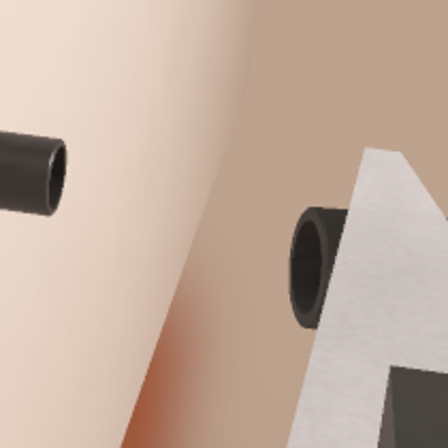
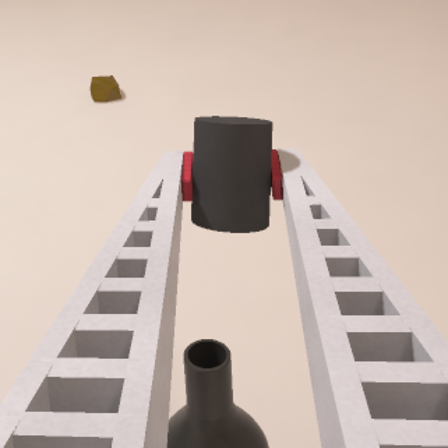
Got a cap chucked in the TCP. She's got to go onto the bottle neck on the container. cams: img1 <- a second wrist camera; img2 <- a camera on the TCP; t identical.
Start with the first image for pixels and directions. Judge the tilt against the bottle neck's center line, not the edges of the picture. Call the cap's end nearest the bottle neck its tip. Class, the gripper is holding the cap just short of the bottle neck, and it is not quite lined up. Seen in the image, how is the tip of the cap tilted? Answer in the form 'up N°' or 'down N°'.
down 4°

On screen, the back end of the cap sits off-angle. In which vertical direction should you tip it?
Down

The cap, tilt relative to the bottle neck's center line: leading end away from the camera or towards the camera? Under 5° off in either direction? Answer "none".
Towards

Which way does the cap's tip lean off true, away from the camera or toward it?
Toward

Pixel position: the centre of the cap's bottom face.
[306, 266]

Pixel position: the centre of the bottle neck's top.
[57, 177]

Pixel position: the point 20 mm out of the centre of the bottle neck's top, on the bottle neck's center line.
[196, 196]

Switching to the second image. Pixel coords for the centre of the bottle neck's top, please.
[207, 354]

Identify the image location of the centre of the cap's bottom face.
[229, 223]

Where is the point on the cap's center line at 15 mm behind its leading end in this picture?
[232, 152]

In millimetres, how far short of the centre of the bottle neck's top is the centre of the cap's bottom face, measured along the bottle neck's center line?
36.4 mm

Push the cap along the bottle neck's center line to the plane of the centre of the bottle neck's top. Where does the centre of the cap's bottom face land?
[236, 365]

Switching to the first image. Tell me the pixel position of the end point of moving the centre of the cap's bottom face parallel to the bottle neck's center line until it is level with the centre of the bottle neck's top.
[48, 230]

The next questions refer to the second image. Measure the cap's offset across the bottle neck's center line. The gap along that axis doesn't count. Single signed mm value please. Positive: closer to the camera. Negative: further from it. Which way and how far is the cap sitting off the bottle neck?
3.6

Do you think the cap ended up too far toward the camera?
Yes
